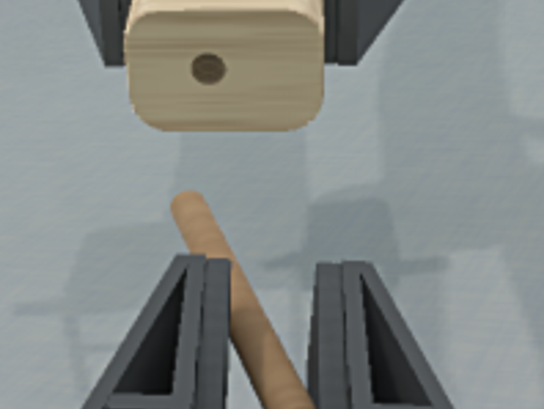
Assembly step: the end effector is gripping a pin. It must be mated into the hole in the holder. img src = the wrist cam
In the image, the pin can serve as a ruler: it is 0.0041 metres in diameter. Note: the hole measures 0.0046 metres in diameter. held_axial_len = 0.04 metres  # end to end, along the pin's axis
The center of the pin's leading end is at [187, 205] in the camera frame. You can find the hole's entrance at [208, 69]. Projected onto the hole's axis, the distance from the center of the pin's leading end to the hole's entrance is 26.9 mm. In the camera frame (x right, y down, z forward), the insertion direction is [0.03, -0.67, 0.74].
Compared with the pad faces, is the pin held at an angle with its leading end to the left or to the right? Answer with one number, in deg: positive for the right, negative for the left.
-17

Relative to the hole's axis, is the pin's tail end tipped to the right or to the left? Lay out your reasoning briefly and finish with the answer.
Leading end at [187, 205]
30 mm back along its center line: [264, 358]
If it were straight, that would be at [165, 402]
The difference has a component of 92.6 px to the right
At about 11.01 px/mm, that's 92.6 / 11.01 = 8.4 mm
Its tail end leans asin(8.4 / 30) = 16° that way, so its leading end points to the left
So: Right

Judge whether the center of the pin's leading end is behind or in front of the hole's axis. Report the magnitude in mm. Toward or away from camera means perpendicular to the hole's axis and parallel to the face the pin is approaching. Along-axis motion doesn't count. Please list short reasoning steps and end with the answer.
Leading end at [187, 205], hole at [208, 69]
Gap along the axis ≈ 26.9 mm
Pushed straight in, it lands at [201, 80]
Its miss has a component of 12.0 px away from the viewer
Scale that way ≈ 6.82 px/mm
Offset = 12.0 / 6.82 = 1.8 mm
So: Behind, 1.8 mm

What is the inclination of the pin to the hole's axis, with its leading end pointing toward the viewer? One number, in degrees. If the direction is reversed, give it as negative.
-10

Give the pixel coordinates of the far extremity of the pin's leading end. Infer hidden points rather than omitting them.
[186, 221]

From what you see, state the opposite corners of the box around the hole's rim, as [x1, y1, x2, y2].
[190, 53, 226, 85]

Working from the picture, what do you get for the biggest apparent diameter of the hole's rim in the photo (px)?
36 px

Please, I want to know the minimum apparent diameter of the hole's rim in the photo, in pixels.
31 px

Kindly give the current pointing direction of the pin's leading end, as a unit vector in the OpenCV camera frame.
[-0.27, -0.54, 0.80]
